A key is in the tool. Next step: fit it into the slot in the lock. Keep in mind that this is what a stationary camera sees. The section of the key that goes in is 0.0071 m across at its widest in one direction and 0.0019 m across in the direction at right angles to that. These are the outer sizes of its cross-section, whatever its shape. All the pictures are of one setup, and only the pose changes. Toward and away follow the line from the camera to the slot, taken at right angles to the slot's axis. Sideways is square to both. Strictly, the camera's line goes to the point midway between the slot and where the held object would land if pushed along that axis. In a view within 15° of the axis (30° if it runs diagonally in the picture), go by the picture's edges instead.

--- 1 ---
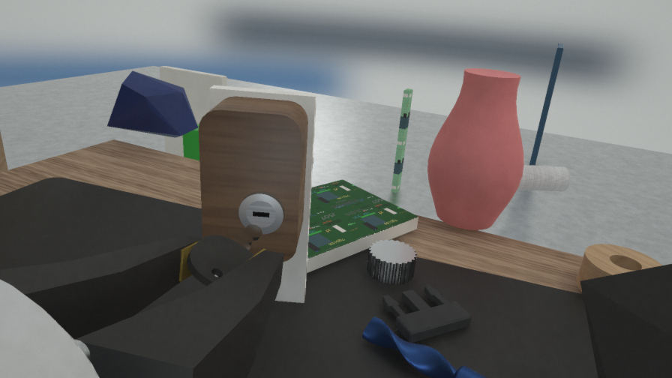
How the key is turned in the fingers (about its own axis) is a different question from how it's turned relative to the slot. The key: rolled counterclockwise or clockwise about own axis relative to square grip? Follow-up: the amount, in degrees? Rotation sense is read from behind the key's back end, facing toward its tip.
Clockwise, 27 deg
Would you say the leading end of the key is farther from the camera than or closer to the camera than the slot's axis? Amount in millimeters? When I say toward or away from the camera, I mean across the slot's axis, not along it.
Farther, 1 mm
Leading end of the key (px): (257, 227)
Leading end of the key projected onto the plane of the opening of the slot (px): (262, 217)
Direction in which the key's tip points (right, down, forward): [0.22, -0.35, 0.91]

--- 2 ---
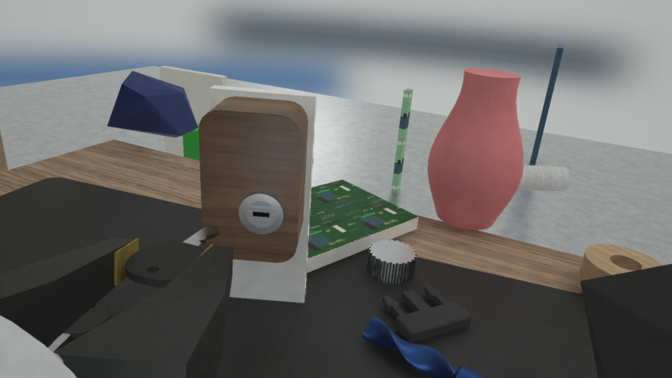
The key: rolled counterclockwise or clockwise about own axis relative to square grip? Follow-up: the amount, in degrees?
0 deg
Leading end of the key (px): (215, 228)
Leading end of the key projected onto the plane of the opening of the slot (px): (225, 212)
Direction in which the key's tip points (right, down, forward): [0.31, -0.31, 0.90]

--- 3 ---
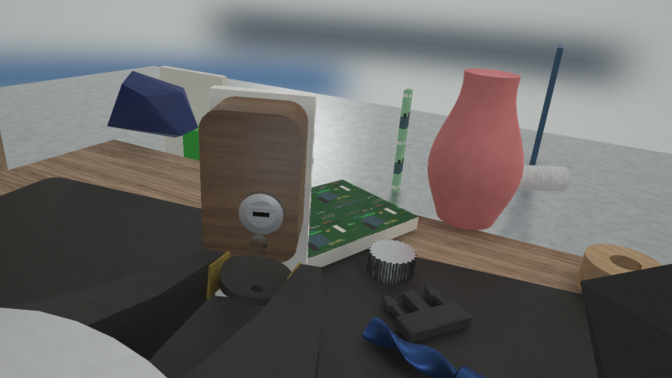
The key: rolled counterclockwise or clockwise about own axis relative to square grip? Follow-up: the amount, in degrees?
Clockwise, 10 deg
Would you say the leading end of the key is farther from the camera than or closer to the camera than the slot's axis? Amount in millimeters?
Farther, 1 mm
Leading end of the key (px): (259, 236)
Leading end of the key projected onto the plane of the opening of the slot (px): (266, 218)
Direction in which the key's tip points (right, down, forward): [-0.13, -0.38, 0.91]

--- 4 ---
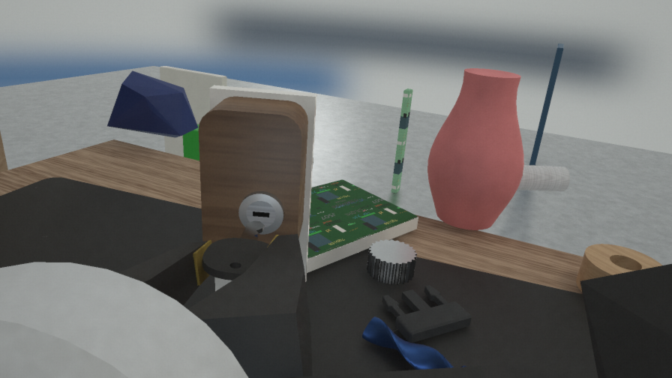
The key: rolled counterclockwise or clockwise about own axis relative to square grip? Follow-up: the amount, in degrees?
Clockwise, 13 deg
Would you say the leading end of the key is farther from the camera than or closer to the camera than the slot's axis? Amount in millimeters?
0 mm
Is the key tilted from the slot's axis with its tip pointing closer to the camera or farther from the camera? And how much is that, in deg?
Farther, 2 deg
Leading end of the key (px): (257, 223)
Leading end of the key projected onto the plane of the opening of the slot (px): (261, 214)
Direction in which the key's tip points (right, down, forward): [0.03, -0.34, 0.94]
